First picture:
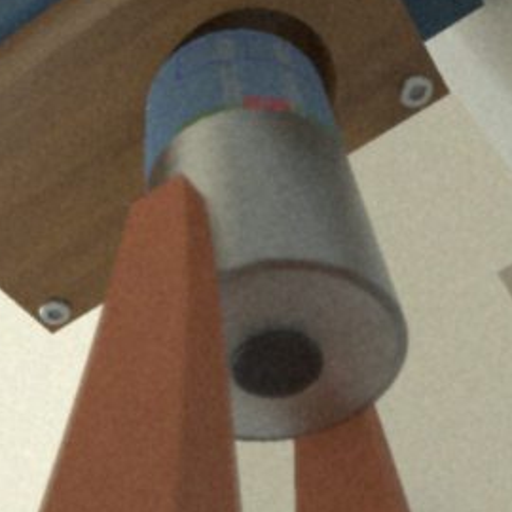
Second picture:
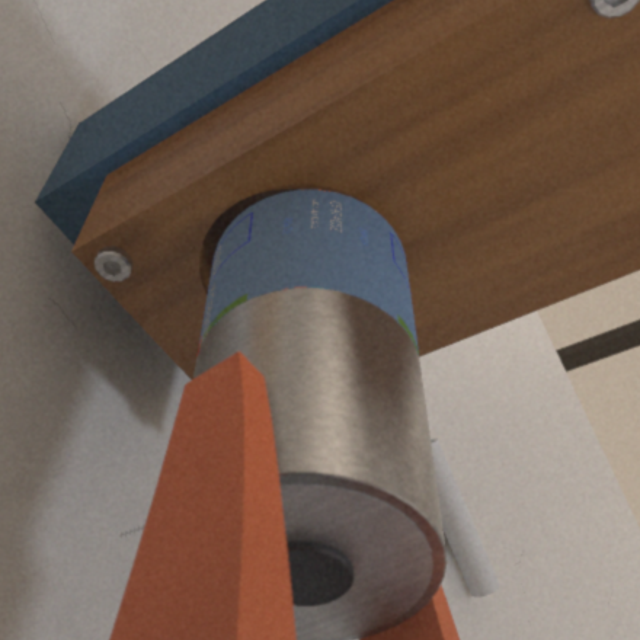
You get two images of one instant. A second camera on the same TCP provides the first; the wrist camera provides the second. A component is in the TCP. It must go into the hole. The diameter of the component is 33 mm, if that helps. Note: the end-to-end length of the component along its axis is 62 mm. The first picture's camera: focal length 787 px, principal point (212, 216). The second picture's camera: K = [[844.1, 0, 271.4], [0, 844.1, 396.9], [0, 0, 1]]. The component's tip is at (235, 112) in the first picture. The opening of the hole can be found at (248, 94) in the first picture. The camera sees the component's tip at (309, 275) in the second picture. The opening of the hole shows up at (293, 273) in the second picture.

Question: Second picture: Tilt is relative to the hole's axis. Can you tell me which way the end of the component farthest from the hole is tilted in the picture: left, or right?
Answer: Right
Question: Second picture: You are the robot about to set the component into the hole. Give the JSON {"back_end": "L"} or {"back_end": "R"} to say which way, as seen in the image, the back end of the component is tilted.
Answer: {"back_end": "R"}
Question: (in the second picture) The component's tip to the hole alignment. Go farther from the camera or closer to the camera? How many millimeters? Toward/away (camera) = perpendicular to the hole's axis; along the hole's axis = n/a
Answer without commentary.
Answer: Farther, 2.2 mm
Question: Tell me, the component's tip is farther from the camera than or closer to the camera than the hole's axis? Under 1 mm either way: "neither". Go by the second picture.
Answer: Closer
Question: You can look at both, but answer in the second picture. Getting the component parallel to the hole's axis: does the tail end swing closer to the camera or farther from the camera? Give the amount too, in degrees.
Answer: Farther, 3 degrees
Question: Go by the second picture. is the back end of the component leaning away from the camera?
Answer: no
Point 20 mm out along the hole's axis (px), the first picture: (266, 148)
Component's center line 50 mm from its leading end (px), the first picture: (266, 299)
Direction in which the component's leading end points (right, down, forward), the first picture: [-0.06, -0.61, 0.79]
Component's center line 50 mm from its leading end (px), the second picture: (305, 498)
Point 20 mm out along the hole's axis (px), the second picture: (283, 348)
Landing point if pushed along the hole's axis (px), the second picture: (310, 265)
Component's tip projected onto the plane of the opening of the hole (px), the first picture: (233, 105)
